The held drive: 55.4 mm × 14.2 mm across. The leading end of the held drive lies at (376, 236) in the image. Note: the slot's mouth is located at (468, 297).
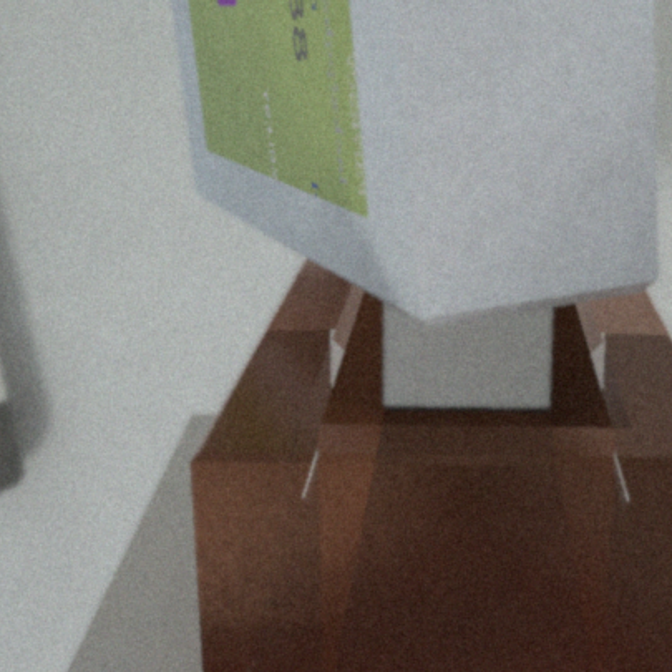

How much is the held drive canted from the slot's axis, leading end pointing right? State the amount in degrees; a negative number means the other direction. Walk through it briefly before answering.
Leading end at (376, 236)
10 mm back along its center line: (363, 93)
If it were straight, that would be at (374, 92)
The difference has a component of 11.1 px left
At about 14.49 px/mm, that's 11.1 / 14.49 = 0.8 mm
Its tail end leans asin(0.8 / 10) = 5° that way, so its leading end points right
Final answer: 5
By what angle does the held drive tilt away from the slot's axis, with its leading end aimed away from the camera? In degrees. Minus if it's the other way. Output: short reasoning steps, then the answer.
If it were straight, the held drive would be seen about 79° from end-on
It's seen about 80° from end-on
Its tail end leans 80 - 79 = 1° away from the camera, so its leading end points towards the camera
Final answer: -1
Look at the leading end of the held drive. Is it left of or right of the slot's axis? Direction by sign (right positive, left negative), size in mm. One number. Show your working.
Leading end at (376, 236), slot at (468, 297)
Gap along the axis ≈ 4.2 mm
Pushed straight in, it lands at (376, 294)
Its miss has a component of 91.4 px left
Scale that way ≈ 13.83 px/mm
Offset = 91.4 / 13.83 = 6.6 mm
Final answer: -6.6
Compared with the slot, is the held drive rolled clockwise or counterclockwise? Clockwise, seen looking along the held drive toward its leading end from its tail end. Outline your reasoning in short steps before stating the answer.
Across its leading end, its midline runs from (290, 248) to (458, 225)
Matched to the slot, that would run from (287, 242) to (465, 231)
So it's rolled about 23° counterclockwise
Final answer: Counterclockwise
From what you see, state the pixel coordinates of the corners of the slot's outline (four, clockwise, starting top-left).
(383, 225), (555, 227), (616, 423), (316, 419)
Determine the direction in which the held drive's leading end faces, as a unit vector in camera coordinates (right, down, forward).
[0.07, 0.94, 0.33]
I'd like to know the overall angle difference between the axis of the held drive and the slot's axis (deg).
4°
